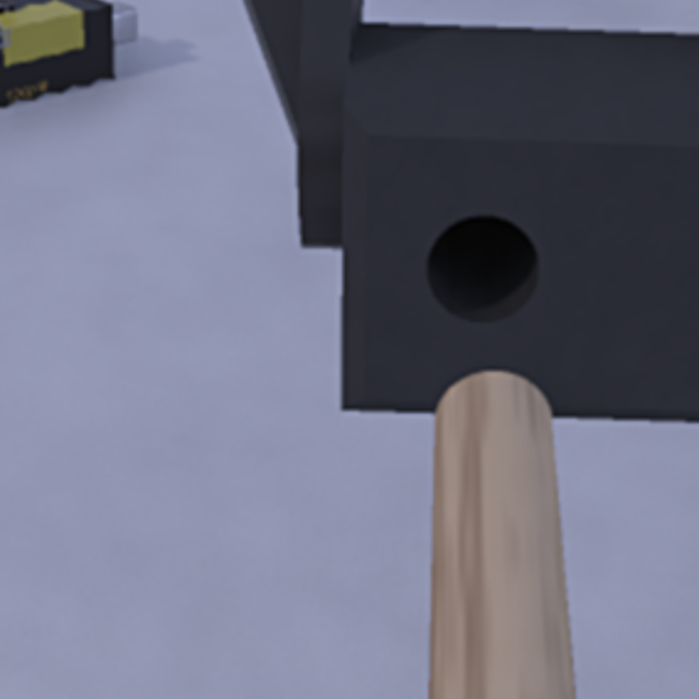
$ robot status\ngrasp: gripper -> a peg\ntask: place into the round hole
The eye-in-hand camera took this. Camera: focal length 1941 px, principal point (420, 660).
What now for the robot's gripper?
Swing the peg's back end 2.7° toward the viewer, pivoting on its tip. Shift the peg 3.5 mm toward the viewer. Then guide it straight in.
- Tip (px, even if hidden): (493, 418)
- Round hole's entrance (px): (483, 269)
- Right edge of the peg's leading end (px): (536, 416)
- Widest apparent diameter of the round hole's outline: 113 px
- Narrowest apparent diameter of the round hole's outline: 107 px
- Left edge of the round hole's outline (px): (426, 272)
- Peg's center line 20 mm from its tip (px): (498, 572)
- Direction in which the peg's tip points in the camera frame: [0.02, -0.57, 0.82]
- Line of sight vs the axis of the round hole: 20.3°
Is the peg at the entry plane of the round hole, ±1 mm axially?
No
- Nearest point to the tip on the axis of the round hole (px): (486, 370)
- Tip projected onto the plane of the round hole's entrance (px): (489, 313)
